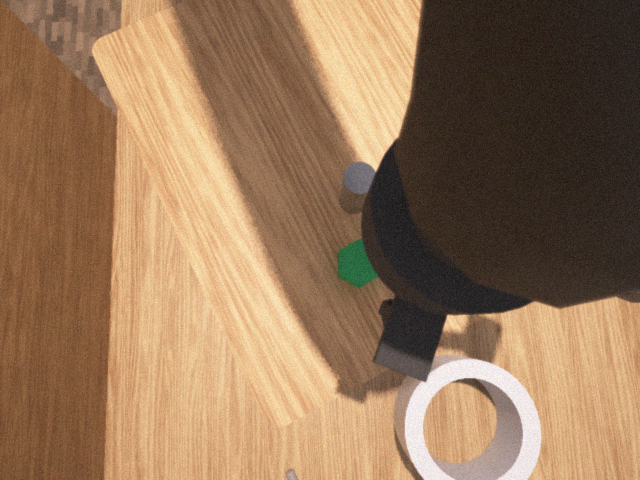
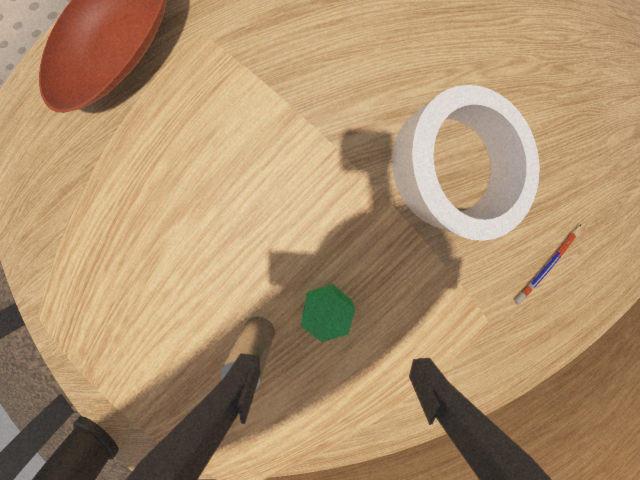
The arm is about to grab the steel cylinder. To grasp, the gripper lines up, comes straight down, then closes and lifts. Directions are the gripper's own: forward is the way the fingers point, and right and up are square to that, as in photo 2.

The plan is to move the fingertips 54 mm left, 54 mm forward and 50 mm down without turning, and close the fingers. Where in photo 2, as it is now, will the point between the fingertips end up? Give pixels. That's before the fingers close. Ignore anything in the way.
[248, 372]

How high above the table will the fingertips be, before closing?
57 mm

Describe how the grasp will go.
It's held firmly, and lifts cleanly.

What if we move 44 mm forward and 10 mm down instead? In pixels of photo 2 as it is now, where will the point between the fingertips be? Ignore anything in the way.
[331, 336]

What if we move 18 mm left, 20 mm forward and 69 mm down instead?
[297, 433]

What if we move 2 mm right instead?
[342, 369]

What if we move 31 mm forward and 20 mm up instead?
[336, 299]

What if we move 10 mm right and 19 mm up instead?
[365, 330]

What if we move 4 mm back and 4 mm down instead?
[336, 382]

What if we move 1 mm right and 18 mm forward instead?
[338, 347]
